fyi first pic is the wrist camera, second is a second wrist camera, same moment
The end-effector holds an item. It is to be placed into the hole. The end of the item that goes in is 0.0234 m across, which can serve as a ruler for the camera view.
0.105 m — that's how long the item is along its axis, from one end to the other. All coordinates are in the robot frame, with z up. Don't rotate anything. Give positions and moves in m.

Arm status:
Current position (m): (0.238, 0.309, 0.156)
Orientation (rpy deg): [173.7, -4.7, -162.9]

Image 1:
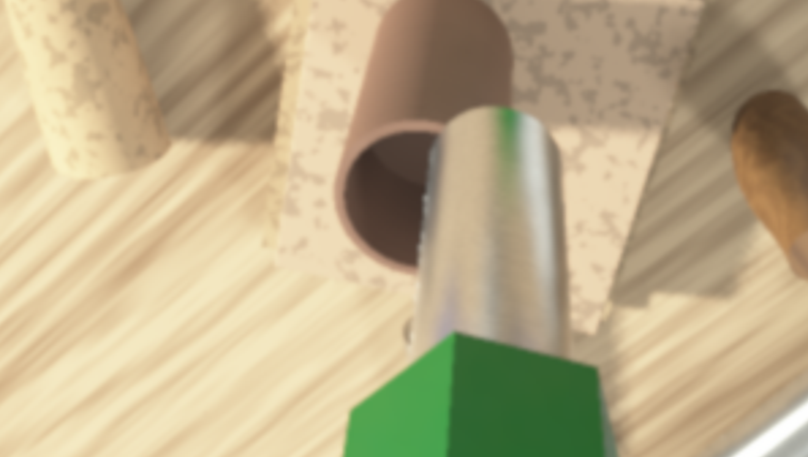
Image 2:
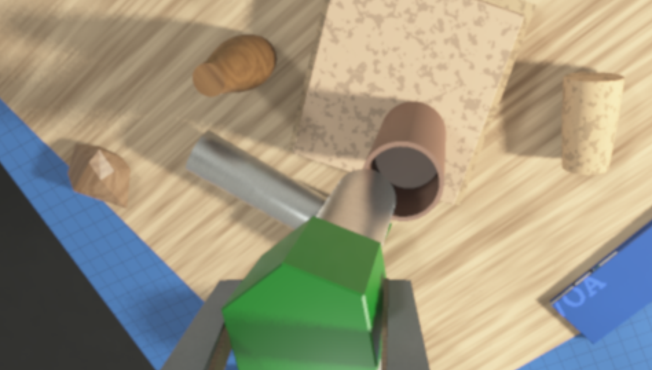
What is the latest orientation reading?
[173.7, -4.7, -162.9]

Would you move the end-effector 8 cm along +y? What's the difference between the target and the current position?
(0.000, 0.080, 0.000)

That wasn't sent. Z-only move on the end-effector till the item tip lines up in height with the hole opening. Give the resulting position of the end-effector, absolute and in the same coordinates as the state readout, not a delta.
(0.238, 0.309, 0.155)
